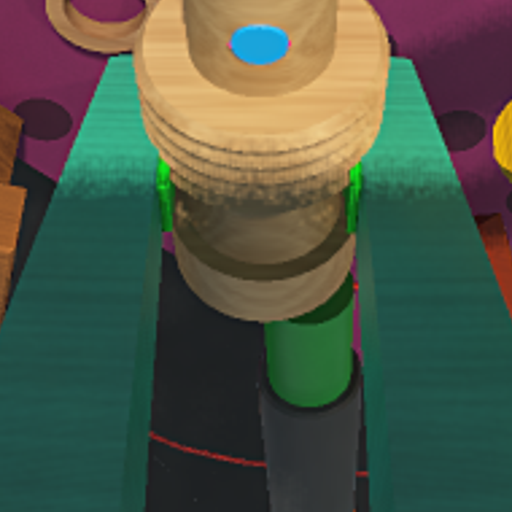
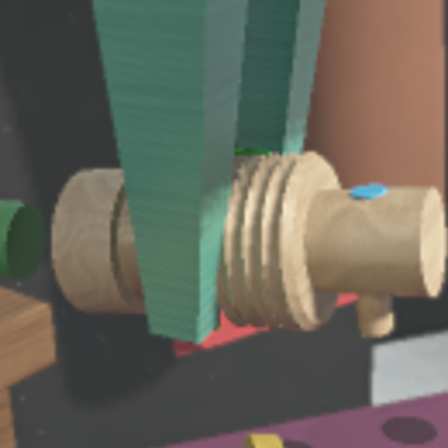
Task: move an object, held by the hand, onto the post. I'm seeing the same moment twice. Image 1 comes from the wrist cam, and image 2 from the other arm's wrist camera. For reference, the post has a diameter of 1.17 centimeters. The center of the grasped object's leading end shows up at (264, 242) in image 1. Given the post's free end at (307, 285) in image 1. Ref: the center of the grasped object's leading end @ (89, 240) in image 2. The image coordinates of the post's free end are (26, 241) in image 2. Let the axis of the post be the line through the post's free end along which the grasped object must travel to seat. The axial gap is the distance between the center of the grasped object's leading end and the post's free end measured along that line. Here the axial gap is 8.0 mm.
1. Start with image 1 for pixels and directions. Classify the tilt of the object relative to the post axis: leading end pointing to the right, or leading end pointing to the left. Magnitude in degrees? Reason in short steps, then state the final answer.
Leading end at (264, 242)
30 mm back along its center line: (262, 83)
If it were straight, that would be at (251, 59)
The difference has a component of 9.7 px to the right
At about 10.17 px/mm, that's 9.7 / 10.17 = 1.0 mm
Its rear end leans asin(1.0 / 30) = 2° that way, so its leading end points to the left
So: left, 2°

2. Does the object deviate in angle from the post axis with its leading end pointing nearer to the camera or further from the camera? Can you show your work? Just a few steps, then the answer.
If it were straight, the object would be seen about 37° from end-on
It's seen about 31° from end-on
Its rear end leans 37 - 31 = 6° nearer to the camera, so its leading end points further from the camera
So: further

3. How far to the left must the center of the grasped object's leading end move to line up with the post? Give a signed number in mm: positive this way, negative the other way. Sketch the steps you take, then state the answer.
Leading end at (264, 242), post at (307, 285)
Gap along the axis ≈ 8.0 mm
Pushed straight on, it lands at (267, 281)
Its miss has a component of 39.9 px to the left
Scale that way ≈ 7.96 px/mm
Offset = 39.9 / 7.96 = 5.0 mm
So: -5.0
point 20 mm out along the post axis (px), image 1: (305, 182)
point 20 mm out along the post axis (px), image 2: (146, 255)
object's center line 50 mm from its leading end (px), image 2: (426, 242)
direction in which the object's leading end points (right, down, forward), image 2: [-0.85, 0.00, 0.52]
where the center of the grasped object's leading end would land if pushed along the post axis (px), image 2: (43, 235)
